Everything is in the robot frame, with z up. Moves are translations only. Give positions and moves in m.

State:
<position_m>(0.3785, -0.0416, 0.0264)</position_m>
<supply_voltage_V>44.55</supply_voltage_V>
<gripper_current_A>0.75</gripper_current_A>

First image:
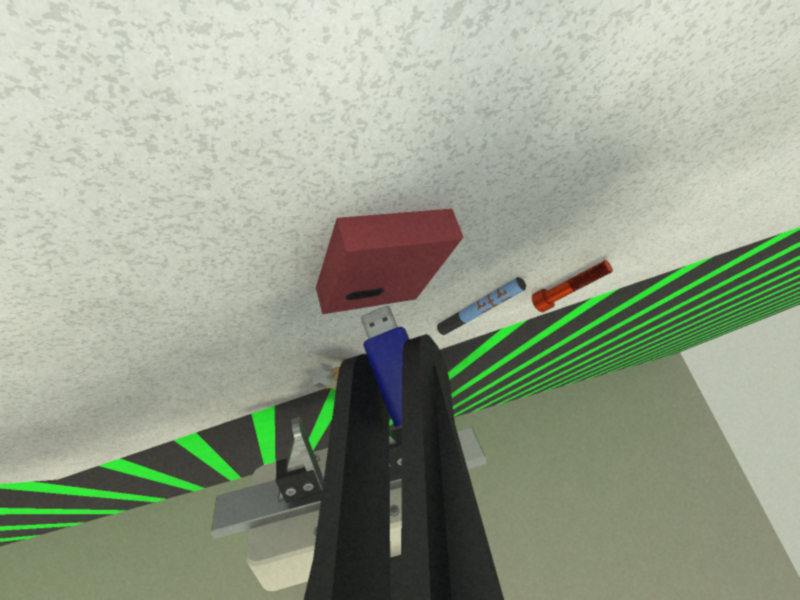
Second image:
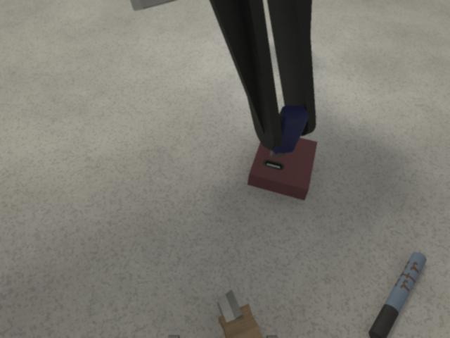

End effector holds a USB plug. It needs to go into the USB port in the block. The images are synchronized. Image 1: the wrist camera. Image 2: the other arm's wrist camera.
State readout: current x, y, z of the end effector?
(0.3785, -0.0416, 0.0264)
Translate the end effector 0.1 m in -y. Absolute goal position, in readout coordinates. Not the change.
(0.3785, -0.1416, 0.0264)
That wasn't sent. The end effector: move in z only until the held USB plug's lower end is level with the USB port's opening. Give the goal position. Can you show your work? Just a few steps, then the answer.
Now at (0.3785, -0.0416, 0.0264)
Move by (0.0000, 0.0000, -0.0058)
x: 0.3785 + 0.0000 = 0.3785
y: -0.0416 + 0.0000 = -0.0416
z: 0.0264 - 0.0058 = 0.0206
=> (0.3785, -0.0416, 0.0206)
